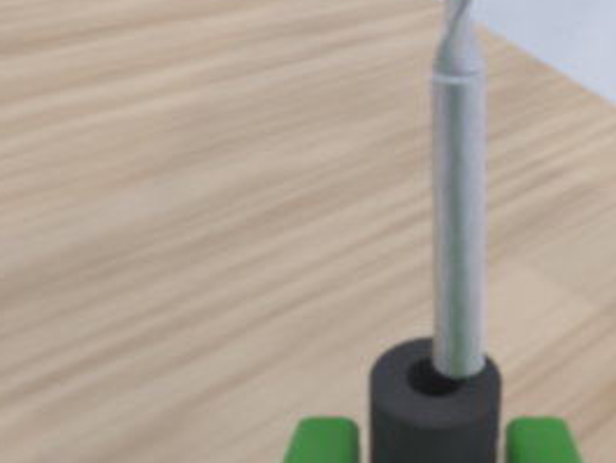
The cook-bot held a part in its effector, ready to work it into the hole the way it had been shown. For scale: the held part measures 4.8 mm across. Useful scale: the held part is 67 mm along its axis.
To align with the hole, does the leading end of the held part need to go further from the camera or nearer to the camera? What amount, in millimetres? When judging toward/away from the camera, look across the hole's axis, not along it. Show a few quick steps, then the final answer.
Leading end at [458, 367], hole at [435, 377]
Gap along the axis ≈ 1.8 mm
Pushed straight in, it lands at [458, 381]
Its miss has a component of 3.8 px nearer to the camera
Scale that way ≈ 6.92 px/mm
Offset = 3.8 / 6.92 = 0.5 mm
=> Further, 0.5 mm
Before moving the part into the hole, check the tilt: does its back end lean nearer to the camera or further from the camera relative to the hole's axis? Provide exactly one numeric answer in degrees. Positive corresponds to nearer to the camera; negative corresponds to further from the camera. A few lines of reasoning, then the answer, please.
Leading end at [458, 367]
30 mm back along its center line: [457, 71]
If it were straight, that would be at [468, 93]
The difference has a component of 25.0 px further from the camera
At about 5.4 px/mm, that's 25.0 / 5.4 = 4.6 mm
Its back end leans asin(4.6 / 30) = 9° that way, so its leading end points nearer to the camera
=> -9
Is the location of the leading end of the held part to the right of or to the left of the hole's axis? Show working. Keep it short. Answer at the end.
Leading end at [458, 367], hole at [435, 377]
Gap along the axis ≈ 1.8 mm
Pushed straight in, it lands at [458, 381]
Its miss has a component of 22.9 px to the right
Scale that way ≈ 10.25 px/mm
Offset = 22.9 / 10.25 = 2.2 mm
=> Right
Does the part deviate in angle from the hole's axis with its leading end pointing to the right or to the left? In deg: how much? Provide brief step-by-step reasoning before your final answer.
Leading end at [458, 367]
30 mm back along its center line: [457, 71]
If it were straight, that would be at [468, 93]
The difference has a component of 11.5 px to the left
At about 11.62 px/mm, that's 11.5 / 11.62 = 1.0 mm
Its back end leans asin(1.0 / 30) = 2° that way, so its leading end points to the right
=> Right, 2°
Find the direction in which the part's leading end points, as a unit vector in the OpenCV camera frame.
[0.01, 0.93, 0.36]
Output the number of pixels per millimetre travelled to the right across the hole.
10.2
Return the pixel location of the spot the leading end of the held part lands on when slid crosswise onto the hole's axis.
[435, 362]
